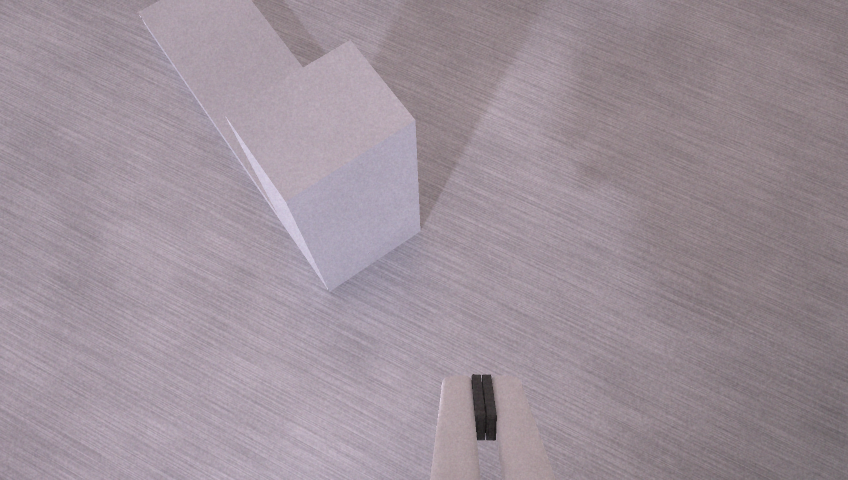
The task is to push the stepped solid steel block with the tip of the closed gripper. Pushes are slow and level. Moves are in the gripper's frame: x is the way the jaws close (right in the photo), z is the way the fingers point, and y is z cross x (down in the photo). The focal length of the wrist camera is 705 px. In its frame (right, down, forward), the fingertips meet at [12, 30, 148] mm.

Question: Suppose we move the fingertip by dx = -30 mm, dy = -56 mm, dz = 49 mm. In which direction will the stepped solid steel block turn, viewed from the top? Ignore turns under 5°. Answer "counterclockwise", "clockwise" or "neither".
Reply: counterclockwise

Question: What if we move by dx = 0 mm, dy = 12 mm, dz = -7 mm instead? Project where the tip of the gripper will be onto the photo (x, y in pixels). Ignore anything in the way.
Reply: [481, 453]
